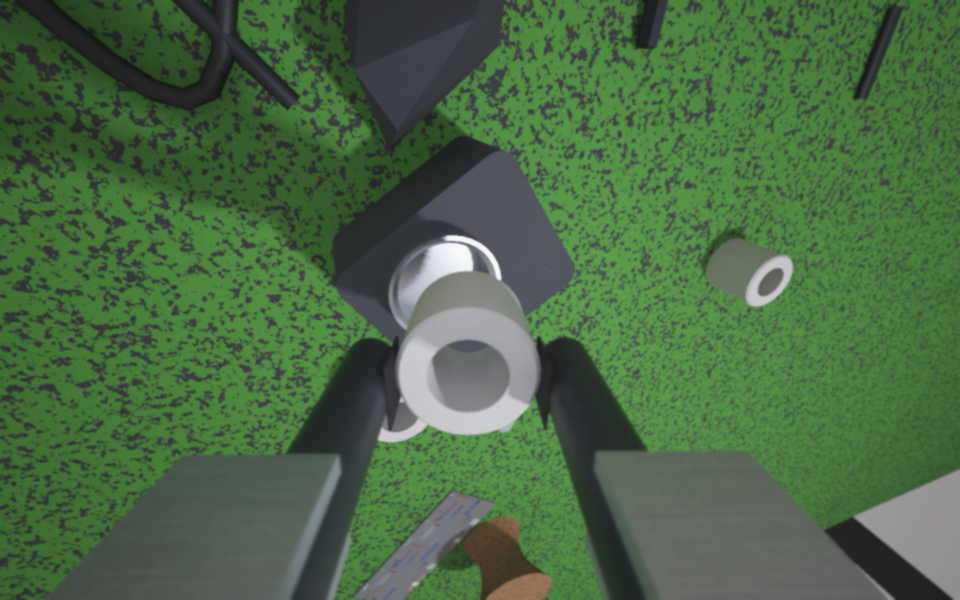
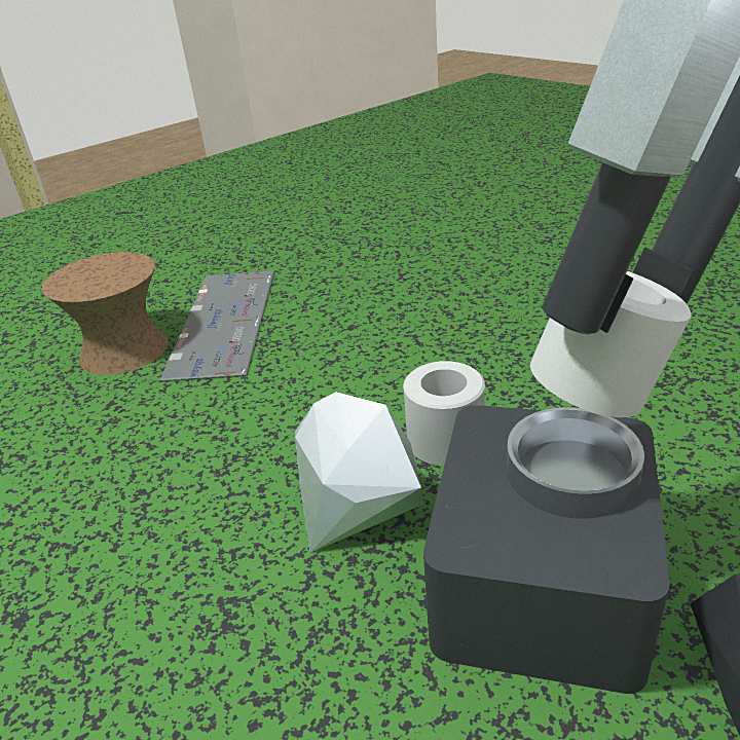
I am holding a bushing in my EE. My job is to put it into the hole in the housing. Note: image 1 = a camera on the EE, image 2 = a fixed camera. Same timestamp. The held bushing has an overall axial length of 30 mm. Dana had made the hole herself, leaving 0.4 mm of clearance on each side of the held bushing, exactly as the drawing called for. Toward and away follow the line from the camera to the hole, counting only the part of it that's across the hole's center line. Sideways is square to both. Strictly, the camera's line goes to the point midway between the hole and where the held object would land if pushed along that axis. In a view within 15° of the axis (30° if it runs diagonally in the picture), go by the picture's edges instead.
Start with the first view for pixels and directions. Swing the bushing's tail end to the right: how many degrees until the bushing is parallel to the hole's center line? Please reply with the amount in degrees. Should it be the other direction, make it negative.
11.8

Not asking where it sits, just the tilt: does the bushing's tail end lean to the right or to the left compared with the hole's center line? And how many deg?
Left, 11.8 deg

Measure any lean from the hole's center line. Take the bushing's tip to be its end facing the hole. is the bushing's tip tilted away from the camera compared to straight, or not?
yes

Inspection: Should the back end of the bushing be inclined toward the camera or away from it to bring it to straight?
The back end should be inclined 16.5° away from the camera.

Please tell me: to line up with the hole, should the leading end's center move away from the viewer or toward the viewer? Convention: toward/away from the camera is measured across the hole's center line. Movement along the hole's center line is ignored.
Away

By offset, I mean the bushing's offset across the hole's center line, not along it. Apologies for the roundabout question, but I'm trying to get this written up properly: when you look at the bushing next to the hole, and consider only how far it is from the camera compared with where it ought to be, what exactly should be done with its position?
Move it farther from the camera
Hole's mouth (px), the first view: (447, 291)
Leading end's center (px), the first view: (468, 324)
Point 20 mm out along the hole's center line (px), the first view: (464, 320)
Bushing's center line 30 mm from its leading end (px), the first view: (468, 376)
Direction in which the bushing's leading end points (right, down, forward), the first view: [-0.02, -0.35, 0.94]
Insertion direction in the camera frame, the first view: [-0.33, -0.47, 0.82]
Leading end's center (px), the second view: (585, 383)
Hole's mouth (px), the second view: (574, 447)
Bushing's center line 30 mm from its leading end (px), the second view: (630, 289)
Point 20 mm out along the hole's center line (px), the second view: (579, 394)
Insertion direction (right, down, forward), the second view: [0.09, 0.83, 0.56]
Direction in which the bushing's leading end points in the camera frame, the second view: [-0.25, 0.84, 0.47]
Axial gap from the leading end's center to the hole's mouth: 24.4 mm
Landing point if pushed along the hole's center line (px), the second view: (578, 448)
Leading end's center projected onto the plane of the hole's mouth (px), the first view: (446, 288)

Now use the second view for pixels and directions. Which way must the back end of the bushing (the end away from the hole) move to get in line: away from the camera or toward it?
Toward it

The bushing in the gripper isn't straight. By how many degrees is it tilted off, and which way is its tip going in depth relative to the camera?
10.7°, tip toward the camera
